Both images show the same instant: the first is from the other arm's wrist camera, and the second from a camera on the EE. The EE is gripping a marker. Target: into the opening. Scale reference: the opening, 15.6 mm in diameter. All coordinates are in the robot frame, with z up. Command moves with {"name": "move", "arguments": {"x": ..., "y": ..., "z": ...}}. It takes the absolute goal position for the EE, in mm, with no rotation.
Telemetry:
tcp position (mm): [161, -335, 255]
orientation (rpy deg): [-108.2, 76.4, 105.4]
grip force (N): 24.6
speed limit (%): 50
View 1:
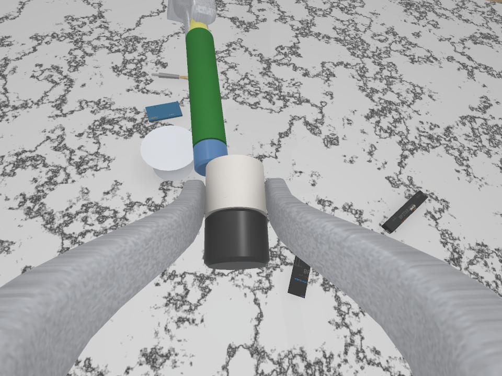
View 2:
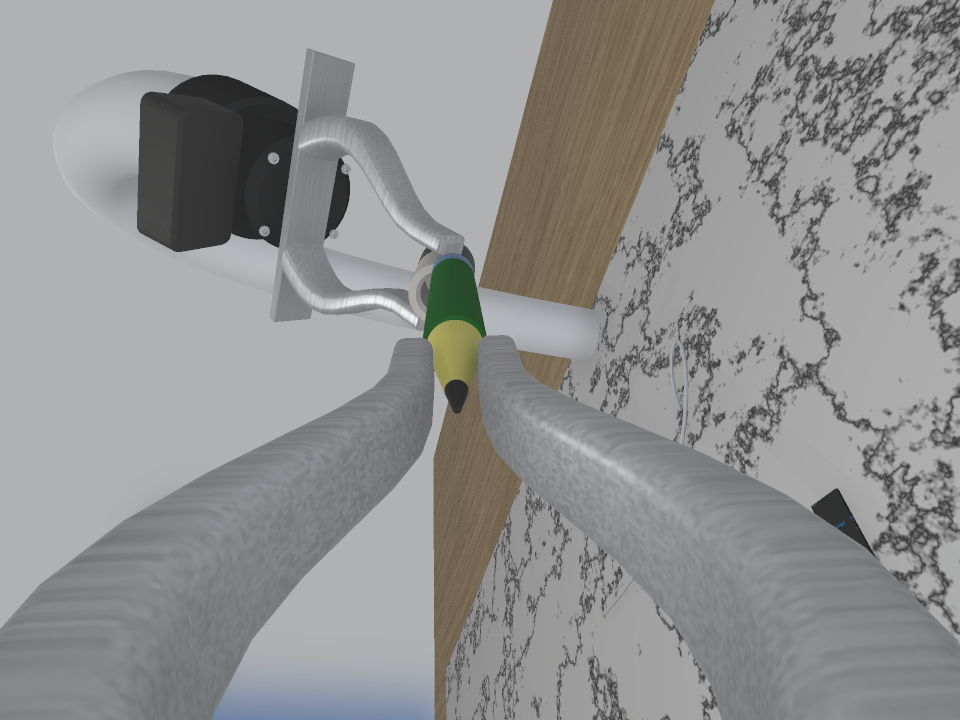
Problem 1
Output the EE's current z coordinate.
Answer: 255
